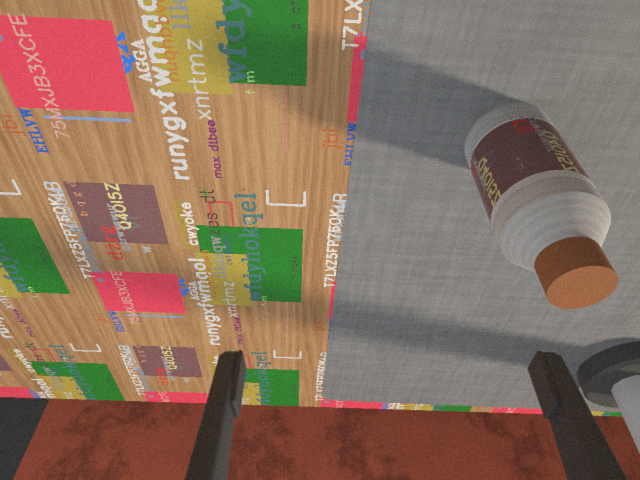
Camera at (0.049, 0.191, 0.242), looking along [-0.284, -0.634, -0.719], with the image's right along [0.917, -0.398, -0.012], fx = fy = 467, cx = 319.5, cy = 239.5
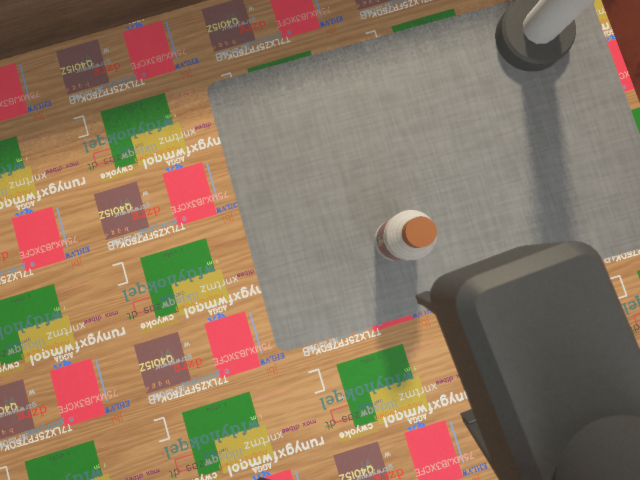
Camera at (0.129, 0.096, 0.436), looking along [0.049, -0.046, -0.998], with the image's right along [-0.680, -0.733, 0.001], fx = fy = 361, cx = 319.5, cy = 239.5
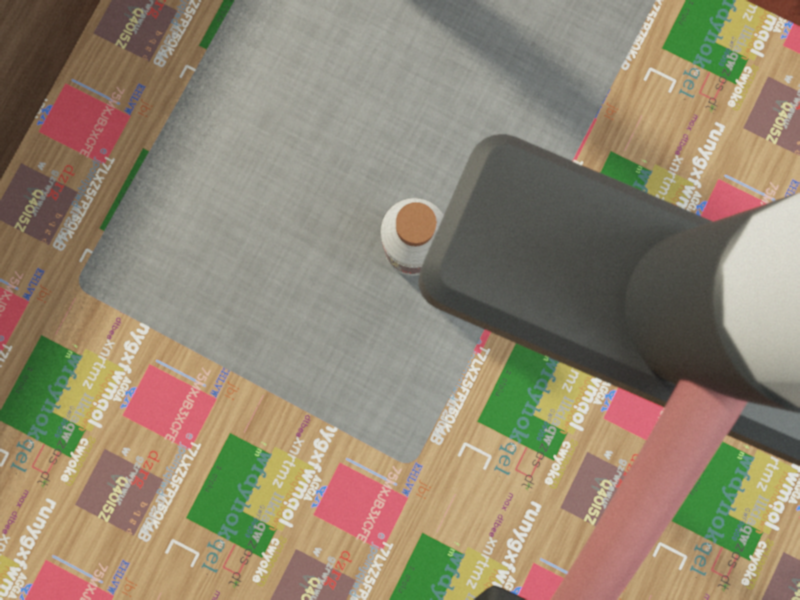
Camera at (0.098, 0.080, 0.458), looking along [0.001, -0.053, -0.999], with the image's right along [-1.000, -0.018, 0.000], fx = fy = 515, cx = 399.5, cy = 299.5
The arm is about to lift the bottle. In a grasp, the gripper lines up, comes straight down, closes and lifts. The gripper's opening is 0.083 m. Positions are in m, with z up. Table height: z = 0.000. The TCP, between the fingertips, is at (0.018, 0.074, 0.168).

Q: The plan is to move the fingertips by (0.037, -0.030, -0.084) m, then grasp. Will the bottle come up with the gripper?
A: No

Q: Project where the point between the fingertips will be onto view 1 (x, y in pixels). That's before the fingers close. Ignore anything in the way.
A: (471, 207)

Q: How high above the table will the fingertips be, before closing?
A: 0.085 m
